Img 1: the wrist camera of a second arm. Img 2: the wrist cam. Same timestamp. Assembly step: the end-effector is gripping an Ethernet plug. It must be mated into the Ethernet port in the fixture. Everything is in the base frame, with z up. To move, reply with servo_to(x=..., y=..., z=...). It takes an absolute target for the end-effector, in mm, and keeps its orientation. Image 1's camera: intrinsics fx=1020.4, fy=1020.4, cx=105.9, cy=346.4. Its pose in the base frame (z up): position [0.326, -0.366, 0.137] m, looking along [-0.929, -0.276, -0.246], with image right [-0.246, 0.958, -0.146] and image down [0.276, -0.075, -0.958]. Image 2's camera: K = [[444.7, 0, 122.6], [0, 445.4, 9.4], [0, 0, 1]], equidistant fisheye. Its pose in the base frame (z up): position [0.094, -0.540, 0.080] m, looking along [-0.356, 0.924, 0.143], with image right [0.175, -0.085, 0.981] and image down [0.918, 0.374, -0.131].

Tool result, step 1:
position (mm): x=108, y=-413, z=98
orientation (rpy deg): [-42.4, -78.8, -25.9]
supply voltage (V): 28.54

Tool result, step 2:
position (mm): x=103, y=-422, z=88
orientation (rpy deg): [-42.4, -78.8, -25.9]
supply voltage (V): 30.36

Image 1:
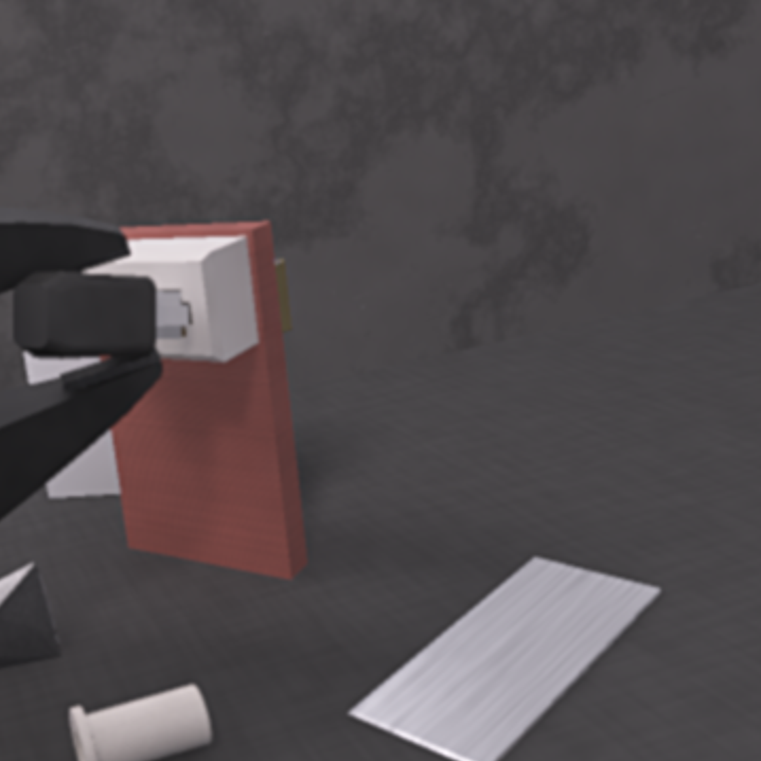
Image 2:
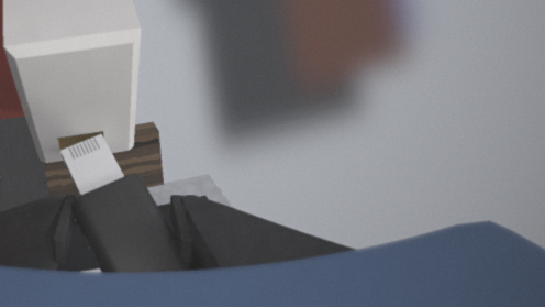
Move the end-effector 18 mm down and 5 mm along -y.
servo_to(x=103, y=-427, z=70)
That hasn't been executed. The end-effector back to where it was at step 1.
servo_to(x=108, y=-413, z=98)
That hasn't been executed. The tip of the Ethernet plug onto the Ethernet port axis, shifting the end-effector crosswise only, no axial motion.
servo_to(x=103, y=-423, z=88)
